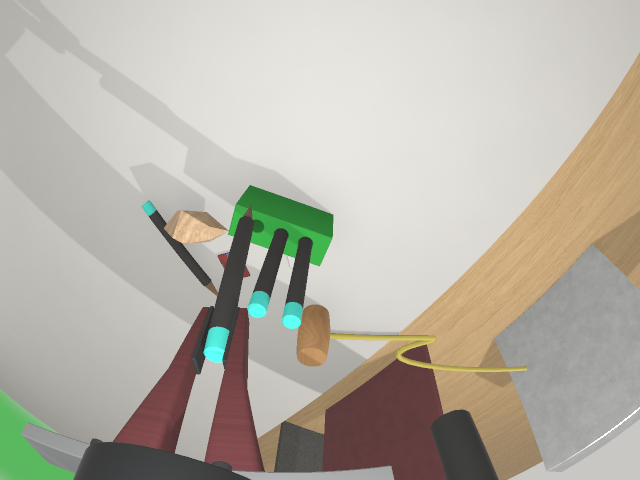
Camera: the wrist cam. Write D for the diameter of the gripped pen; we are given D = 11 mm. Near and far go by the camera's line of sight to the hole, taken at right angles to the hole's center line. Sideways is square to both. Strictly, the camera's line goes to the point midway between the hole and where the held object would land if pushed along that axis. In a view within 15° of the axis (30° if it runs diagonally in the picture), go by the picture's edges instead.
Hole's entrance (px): (256, 226)
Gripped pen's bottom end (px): (250, 206)
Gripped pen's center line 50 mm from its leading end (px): (240, 245)
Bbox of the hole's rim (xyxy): [249, 219, 263, 232]
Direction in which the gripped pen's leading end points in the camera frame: [-0.06, -0.56, 0.83]
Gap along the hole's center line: 7.6 mm
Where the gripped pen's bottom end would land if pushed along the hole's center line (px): (253, 202)
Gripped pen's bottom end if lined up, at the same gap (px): (254, 230)
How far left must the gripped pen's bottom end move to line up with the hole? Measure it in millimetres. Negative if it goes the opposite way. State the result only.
-11.6
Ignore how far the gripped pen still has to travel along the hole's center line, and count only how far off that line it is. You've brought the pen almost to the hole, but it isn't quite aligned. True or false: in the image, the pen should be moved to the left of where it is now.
False
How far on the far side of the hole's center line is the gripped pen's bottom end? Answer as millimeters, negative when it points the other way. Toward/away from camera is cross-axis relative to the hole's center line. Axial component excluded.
-16.7
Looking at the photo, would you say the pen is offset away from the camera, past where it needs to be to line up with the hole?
No
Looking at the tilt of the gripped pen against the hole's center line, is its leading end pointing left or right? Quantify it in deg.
Left, 8 degrees
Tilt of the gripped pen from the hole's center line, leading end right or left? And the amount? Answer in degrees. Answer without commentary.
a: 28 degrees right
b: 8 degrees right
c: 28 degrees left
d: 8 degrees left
d
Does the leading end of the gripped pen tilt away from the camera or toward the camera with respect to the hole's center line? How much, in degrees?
Toward, 1 degree
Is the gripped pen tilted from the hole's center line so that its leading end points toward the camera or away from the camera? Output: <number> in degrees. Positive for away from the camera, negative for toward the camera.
-1
